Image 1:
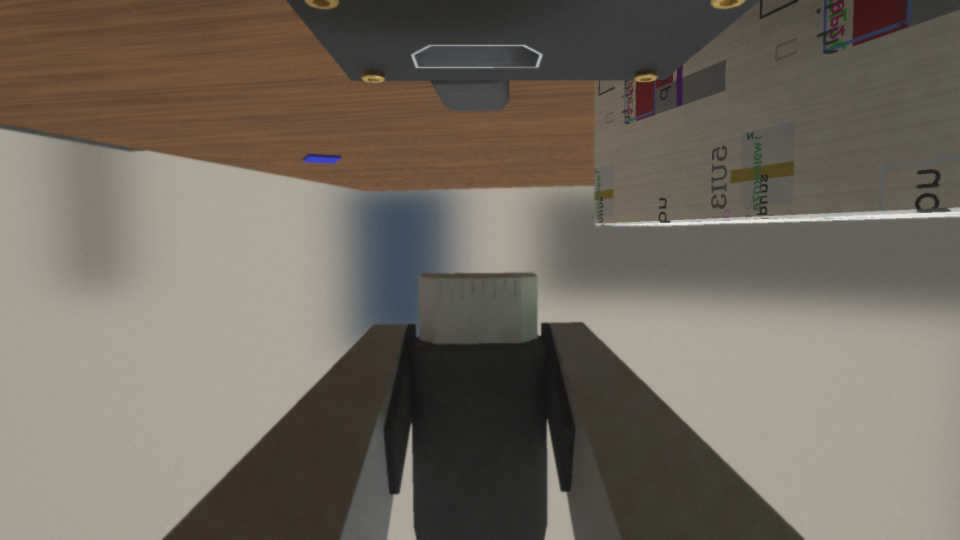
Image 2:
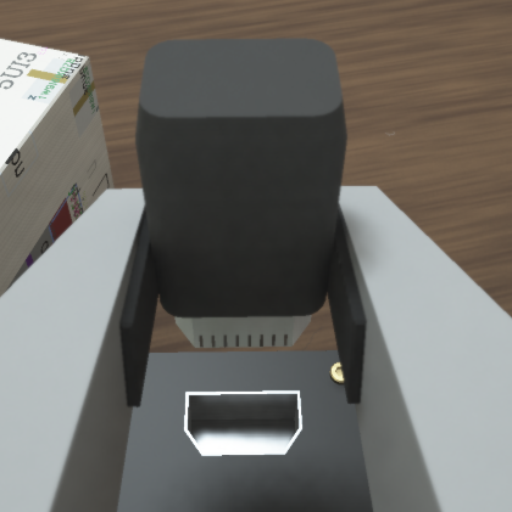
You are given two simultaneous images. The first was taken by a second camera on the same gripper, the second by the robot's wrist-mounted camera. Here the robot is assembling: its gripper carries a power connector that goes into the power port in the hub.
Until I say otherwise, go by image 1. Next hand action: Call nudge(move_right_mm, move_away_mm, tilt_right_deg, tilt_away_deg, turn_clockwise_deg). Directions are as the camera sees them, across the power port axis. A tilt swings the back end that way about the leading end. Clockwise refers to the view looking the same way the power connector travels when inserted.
nudge(0.1, 0.0, 0, 0, 0)
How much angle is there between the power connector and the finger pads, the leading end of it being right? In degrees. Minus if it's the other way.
0.0
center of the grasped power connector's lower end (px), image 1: (478, 275)
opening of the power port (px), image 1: (477, 56)
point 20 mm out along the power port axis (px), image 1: (477, 168)
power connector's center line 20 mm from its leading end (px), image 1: (479, 382)
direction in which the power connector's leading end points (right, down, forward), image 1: [-0.01, -1.00, -0.06]
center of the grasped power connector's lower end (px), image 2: (243, 317)
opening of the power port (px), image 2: (243, 422)
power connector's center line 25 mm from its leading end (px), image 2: (242, 219)
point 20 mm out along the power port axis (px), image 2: (243, 374)
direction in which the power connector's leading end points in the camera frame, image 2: [0.00, 0.73, 0.68]
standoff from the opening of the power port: 39.4 mm
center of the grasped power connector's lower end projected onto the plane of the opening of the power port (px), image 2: (243, 422)
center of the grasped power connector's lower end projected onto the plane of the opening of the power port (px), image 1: (476, 56)
